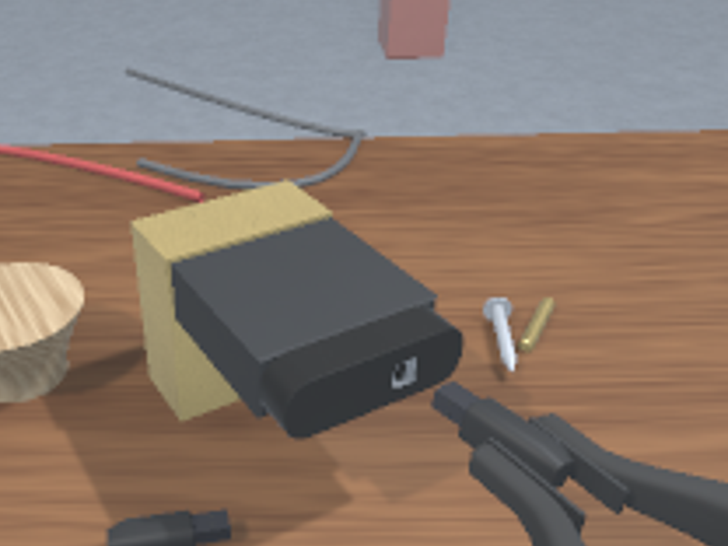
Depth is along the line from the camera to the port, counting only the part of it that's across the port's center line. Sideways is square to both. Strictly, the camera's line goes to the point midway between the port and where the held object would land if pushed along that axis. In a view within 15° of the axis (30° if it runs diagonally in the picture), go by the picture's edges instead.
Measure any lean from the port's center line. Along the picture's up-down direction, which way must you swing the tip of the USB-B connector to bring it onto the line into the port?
Upward
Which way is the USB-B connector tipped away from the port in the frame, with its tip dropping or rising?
dropping
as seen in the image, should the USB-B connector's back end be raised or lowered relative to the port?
it should be lowered.
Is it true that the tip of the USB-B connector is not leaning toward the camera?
No
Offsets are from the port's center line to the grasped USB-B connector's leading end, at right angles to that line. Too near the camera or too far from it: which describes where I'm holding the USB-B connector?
Too near the camera.
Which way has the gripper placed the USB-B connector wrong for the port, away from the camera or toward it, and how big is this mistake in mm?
Toward the camera, 3.1 mm.
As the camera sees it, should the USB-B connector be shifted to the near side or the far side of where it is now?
the far side
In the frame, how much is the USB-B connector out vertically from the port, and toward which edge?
2.5 mm, toward the top edge
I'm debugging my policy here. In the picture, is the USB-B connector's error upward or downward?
Upward
